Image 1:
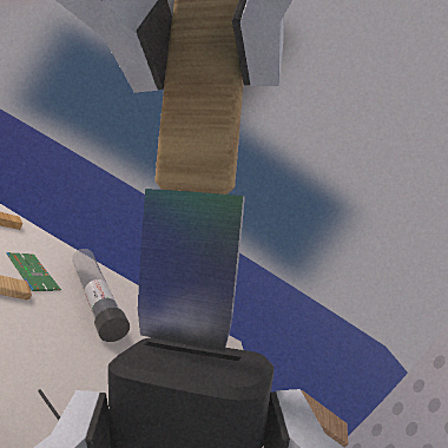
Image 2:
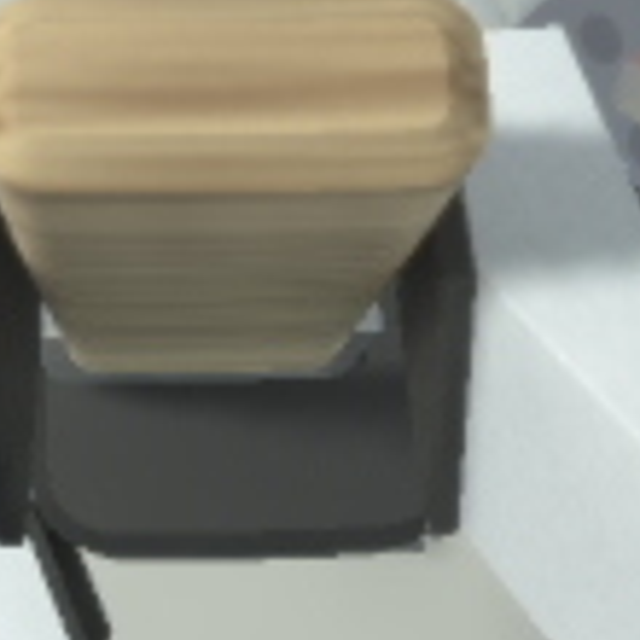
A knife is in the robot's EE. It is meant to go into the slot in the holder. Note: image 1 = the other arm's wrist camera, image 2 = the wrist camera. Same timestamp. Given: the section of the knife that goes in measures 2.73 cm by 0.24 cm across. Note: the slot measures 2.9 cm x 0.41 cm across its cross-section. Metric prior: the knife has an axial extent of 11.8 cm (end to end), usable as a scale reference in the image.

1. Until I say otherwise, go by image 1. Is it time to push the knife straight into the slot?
Not yet. Shift the knife 3 mm to the right and 3 mm away from the viewer. Then slide it straight in.
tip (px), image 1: x=181, y=342
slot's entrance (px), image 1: x=191, y=350
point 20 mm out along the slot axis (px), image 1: x=195, y=284
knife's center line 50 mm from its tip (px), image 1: x=196, y=163
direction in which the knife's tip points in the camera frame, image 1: [-0.09, 0.98, 0.15]
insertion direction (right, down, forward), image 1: [-0.06, 0.99, 0.12]
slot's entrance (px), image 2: x=218, y=346
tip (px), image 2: x=196, y=375
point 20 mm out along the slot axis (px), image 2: x=216, y=316
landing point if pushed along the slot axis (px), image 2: x=197, y=378
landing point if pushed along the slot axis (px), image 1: x=180, y=353
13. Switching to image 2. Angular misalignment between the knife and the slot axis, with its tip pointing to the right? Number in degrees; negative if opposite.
-2
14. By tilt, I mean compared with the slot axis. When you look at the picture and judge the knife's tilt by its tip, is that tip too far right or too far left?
The tip is too far left.
